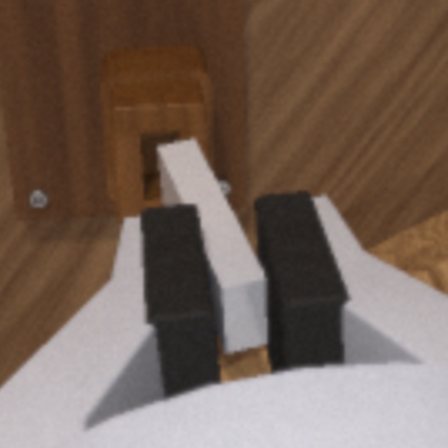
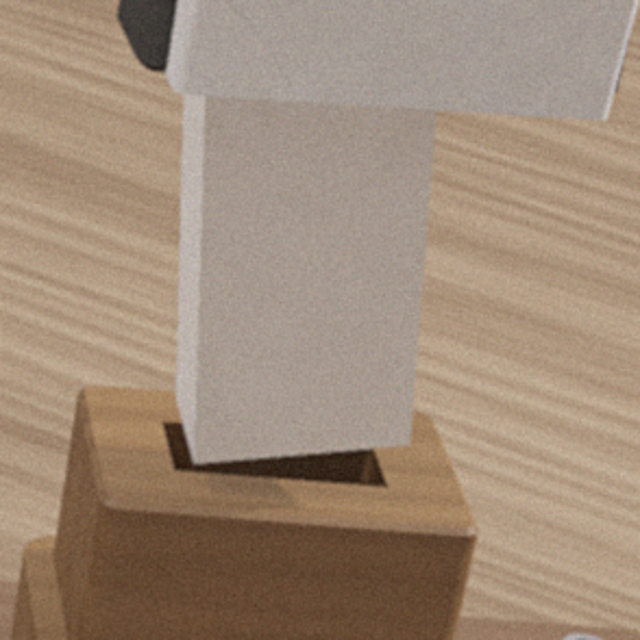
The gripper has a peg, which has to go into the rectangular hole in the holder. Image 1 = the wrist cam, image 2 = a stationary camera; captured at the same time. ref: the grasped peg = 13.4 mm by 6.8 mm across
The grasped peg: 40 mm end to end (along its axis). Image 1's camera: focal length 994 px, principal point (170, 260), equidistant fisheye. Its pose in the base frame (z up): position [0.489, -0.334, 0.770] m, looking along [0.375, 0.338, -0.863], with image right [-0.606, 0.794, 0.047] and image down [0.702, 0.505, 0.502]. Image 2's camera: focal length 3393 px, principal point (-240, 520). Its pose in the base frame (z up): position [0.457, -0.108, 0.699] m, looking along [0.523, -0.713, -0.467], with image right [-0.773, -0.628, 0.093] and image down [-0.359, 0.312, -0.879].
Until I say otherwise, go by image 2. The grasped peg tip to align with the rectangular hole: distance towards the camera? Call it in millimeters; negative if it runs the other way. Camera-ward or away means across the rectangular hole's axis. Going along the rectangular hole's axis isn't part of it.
-2.9

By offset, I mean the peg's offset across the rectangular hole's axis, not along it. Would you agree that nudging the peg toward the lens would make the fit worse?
Yes

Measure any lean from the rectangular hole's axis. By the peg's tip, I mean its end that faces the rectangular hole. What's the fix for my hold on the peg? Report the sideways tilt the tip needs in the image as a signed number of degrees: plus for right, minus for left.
-6°

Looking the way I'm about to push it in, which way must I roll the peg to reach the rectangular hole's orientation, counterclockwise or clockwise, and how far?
Clockwise, 4°.

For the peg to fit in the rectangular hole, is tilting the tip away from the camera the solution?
No

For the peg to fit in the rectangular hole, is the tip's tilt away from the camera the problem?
Yes

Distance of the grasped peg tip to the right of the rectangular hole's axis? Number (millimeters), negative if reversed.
+0.7

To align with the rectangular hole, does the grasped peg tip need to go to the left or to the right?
left

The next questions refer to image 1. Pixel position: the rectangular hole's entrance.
(161, 166)

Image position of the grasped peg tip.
(178, 173)

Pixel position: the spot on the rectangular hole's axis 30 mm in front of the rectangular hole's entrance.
(168, 246)

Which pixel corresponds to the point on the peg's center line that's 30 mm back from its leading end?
(227, 277)

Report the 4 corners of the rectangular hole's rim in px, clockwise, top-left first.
(140, 133), (179, 130), (181, 198), (143, 200)

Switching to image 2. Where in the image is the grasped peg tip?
(291, 421)

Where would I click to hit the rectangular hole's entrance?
(273, 454)

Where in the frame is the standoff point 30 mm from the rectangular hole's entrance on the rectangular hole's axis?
(356, 6)

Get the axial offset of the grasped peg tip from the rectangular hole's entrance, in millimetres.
3.8 mm

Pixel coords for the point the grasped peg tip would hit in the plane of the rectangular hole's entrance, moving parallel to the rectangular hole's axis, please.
(281, 475)

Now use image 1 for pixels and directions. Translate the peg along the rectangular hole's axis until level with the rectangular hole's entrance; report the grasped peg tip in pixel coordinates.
(177, 164)
